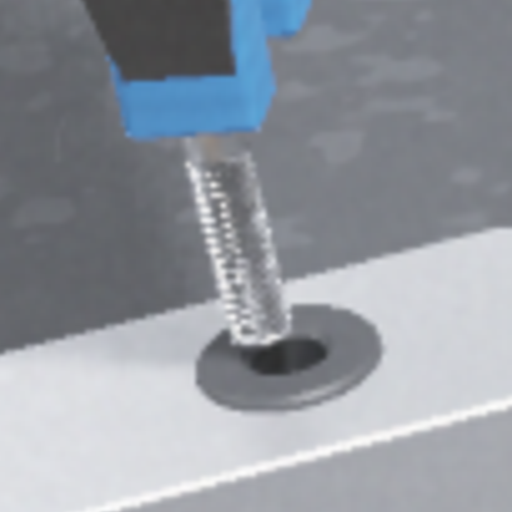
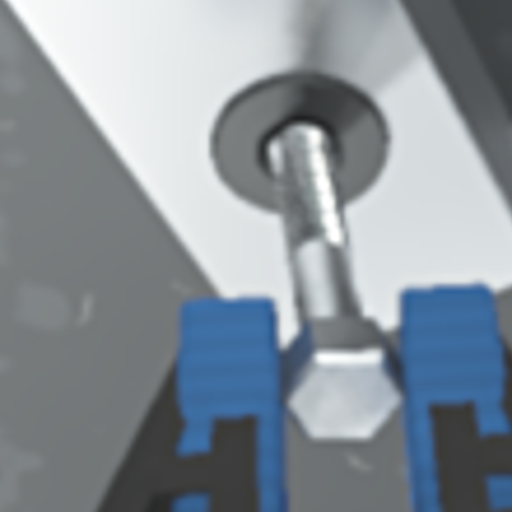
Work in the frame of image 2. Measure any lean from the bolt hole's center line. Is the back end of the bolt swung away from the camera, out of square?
No
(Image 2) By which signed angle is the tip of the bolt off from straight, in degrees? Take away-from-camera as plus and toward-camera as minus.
+4°
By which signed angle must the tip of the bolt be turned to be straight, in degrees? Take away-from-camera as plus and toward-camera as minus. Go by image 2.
-4°
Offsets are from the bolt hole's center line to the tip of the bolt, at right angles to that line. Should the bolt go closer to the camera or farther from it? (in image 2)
Farther
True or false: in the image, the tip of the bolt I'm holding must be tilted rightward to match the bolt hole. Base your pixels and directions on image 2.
True
